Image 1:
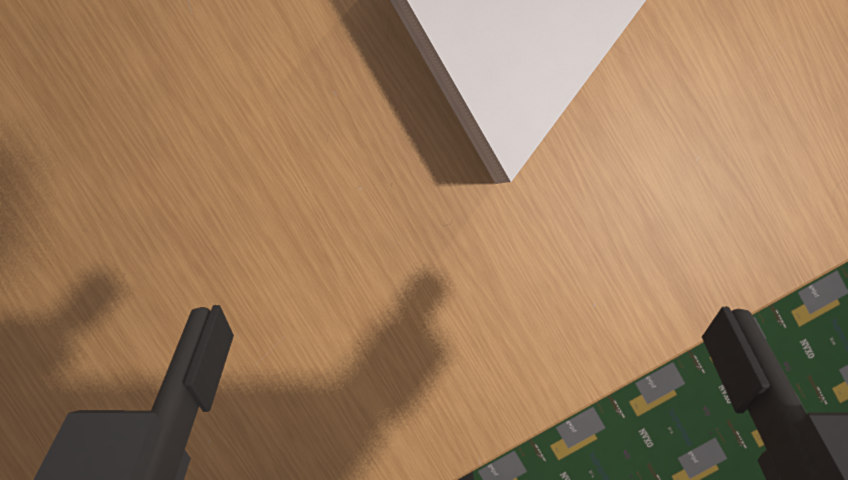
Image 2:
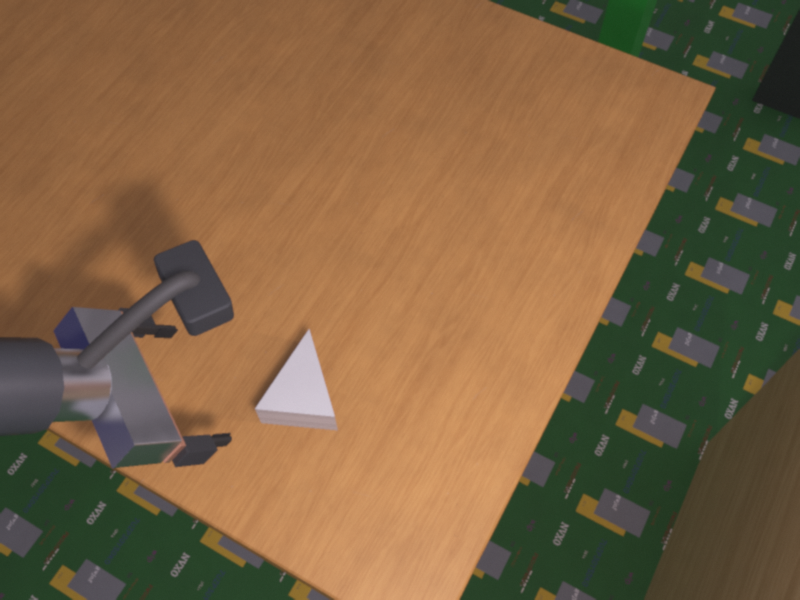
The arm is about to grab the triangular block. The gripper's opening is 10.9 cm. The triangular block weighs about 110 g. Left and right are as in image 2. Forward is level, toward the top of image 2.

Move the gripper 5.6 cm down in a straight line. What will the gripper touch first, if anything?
Nothing
